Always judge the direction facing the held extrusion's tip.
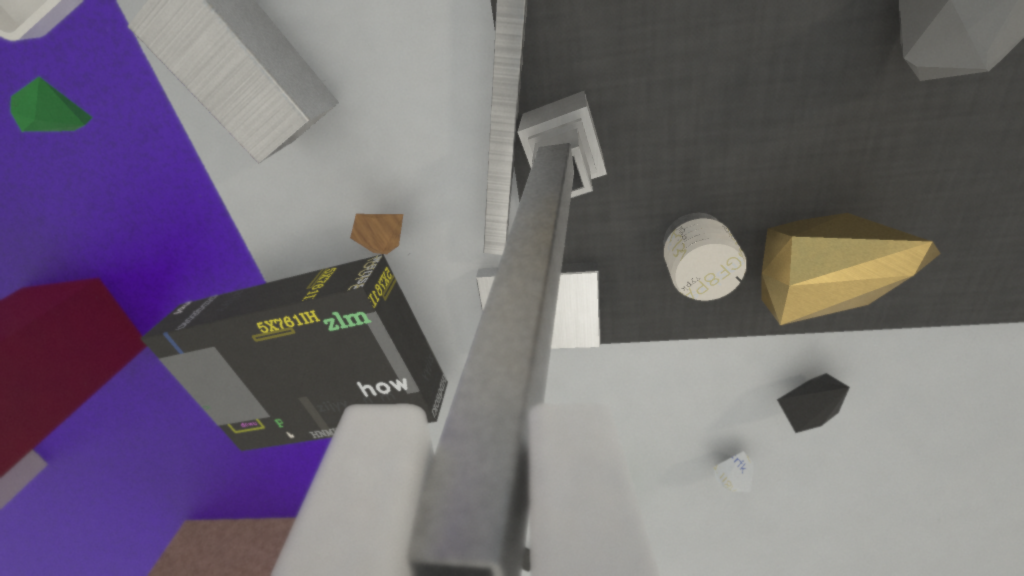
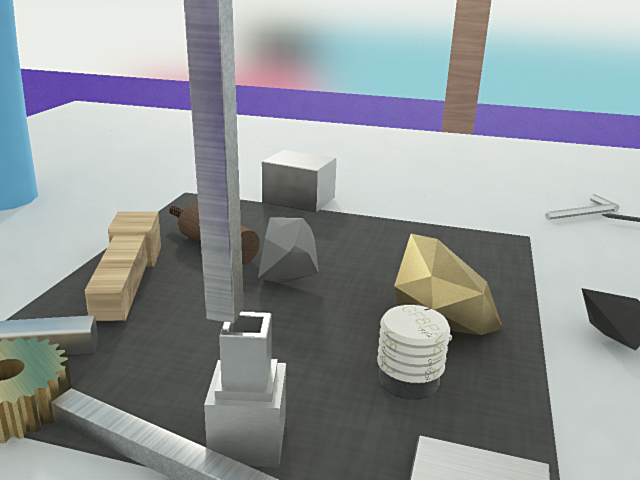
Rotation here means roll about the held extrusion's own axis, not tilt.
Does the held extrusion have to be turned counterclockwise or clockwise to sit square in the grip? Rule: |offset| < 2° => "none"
Counterclockwise
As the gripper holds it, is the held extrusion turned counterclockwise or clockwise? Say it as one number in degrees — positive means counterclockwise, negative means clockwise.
-9
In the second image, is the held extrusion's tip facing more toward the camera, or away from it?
Away
